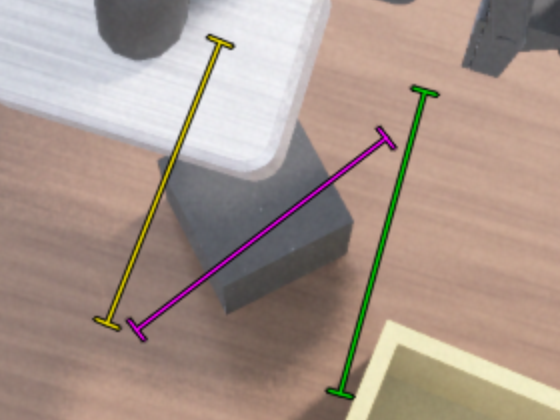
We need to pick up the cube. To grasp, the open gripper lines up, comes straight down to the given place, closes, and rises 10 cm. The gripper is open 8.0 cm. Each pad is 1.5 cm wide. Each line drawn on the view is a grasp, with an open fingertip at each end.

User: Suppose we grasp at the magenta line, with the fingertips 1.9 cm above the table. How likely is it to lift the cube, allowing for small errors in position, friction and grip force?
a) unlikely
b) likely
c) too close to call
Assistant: b
